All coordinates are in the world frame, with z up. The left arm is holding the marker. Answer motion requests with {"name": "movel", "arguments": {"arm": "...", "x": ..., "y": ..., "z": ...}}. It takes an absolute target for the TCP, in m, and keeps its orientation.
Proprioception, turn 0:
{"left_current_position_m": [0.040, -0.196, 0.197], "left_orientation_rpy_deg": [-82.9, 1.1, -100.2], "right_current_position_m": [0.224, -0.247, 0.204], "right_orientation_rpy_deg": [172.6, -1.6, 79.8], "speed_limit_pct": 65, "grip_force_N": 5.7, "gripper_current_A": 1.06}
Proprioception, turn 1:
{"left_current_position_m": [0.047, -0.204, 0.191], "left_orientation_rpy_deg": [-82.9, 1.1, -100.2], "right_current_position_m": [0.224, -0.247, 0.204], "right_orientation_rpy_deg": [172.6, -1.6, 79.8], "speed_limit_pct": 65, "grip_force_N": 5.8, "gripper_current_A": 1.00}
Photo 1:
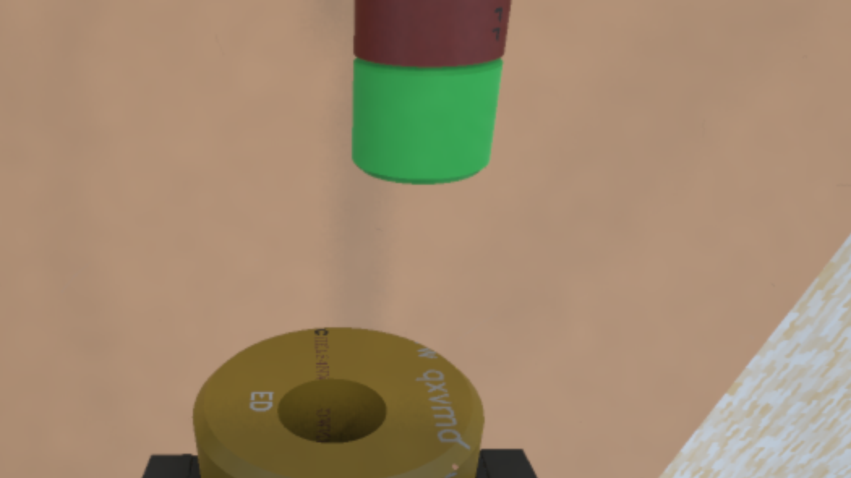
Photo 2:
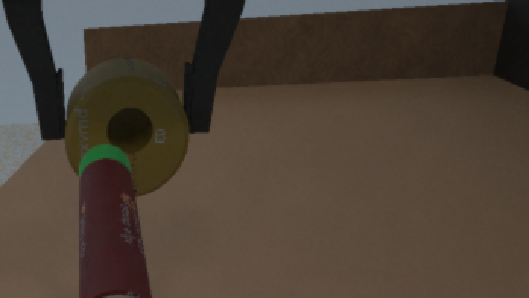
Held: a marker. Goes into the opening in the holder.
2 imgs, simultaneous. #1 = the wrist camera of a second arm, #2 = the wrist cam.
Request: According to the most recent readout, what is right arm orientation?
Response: [172.6, -1.6, 79.8]
